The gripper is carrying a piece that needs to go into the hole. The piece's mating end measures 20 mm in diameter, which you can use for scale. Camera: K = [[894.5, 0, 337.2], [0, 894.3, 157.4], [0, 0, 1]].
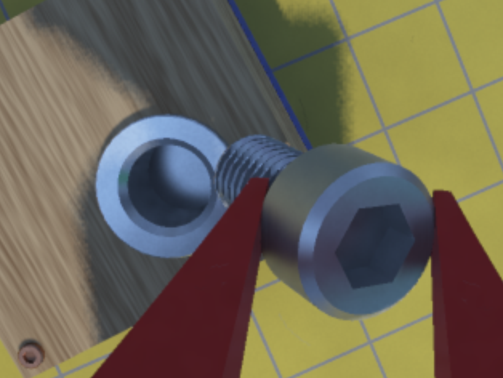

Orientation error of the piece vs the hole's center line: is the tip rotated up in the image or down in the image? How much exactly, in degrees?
Up, 6°
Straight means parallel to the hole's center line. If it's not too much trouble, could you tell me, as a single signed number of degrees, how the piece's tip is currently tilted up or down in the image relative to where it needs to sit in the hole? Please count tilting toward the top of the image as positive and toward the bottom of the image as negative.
+6°
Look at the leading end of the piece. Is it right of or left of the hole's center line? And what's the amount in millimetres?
Right, 22.8 mm
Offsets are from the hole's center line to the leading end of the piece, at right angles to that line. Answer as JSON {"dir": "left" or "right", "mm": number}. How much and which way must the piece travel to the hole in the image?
{"dir": "left", "mm": 22.8}
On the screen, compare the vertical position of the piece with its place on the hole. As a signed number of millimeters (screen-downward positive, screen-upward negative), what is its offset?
-6.0 mm
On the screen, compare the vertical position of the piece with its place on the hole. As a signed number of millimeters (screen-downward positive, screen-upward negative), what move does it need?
+6.0 mm
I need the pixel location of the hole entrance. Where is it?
(167,187)
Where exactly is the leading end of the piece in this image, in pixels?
(251,174)
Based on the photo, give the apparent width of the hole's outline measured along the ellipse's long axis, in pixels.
85 px
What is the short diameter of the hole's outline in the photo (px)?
82 px
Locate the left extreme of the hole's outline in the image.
(125,187)
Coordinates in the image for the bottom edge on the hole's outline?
(168,229)
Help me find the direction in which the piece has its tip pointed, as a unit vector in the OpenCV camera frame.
[-0.52, -0.24, 0.82]
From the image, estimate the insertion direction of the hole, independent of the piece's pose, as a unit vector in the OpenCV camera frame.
[0.03, -0.15, 0.99]
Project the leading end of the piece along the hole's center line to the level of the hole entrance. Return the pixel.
(258,164)
